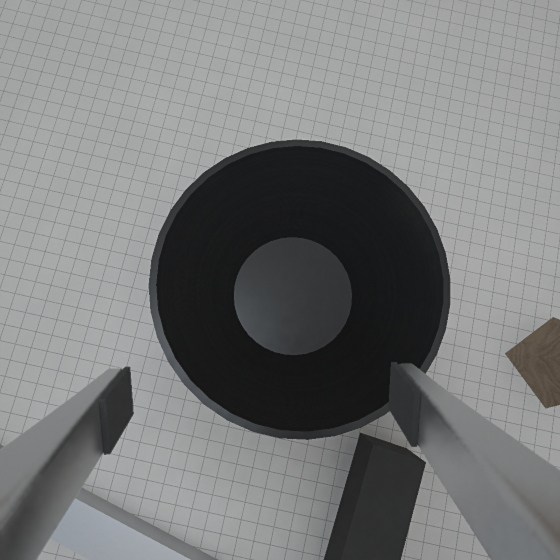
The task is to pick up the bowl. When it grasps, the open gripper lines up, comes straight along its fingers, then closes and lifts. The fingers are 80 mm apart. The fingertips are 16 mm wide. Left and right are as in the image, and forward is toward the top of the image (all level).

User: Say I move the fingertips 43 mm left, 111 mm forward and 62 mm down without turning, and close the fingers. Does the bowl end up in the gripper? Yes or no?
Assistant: No
